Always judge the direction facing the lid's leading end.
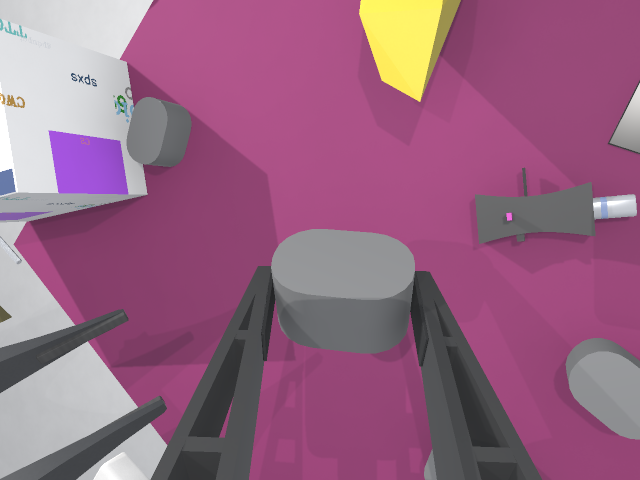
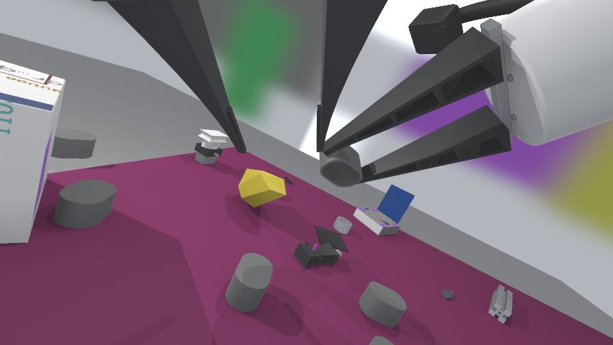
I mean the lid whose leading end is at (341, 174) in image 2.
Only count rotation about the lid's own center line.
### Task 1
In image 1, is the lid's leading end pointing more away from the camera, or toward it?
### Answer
Away

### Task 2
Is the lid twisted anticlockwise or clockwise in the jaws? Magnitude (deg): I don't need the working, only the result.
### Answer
8.2 degrees anticlockwise
